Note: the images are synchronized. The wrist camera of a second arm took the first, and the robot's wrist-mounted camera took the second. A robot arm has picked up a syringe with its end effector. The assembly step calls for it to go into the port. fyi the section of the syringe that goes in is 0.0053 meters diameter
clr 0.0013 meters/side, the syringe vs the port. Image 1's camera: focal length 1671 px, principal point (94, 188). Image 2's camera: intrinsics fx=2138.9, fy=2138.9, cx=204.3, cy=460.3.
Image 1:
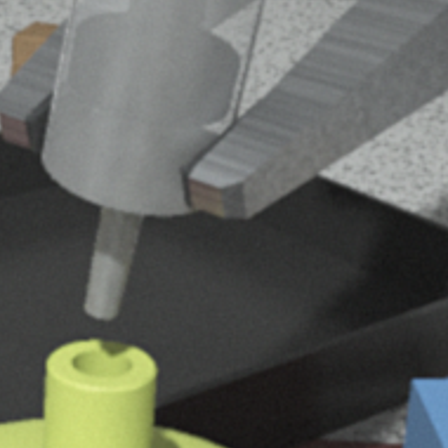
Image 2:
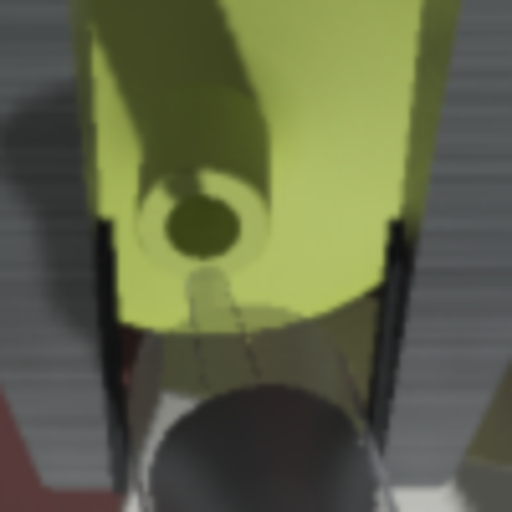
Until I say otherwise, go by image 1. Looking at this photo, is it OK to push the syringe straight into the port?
No. Tilt the syringe's rear end 7° to the left and 6° away from the viewer, pivoting on its tip. Move the syringe 1.4 mm away from the viewer. Then guide it straight in.
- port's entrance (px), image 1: (102, 363)
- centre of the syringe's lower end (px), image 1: (101, 310)
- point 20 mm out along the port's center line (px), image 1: (111, 220)
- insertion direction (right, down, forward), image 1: [-0.06, 0.94, 0.35]
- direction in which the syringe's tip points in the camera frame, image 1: [-0.18, 0.88, 0.44]
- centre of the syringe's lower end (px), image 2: (205, 283)
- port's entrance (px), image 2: (203, 227)
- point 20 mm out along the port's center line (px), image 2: (199, 339)
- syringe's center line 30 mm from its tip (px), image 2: (254, 466)
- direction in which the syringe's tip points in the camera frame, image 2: [-0.15, -0.62, 0.77]
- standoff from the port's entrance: 8.2 mm
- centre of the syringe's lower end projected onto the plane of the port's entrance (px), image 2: (207, 239)
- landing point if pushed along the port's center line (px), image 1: (97, 368)
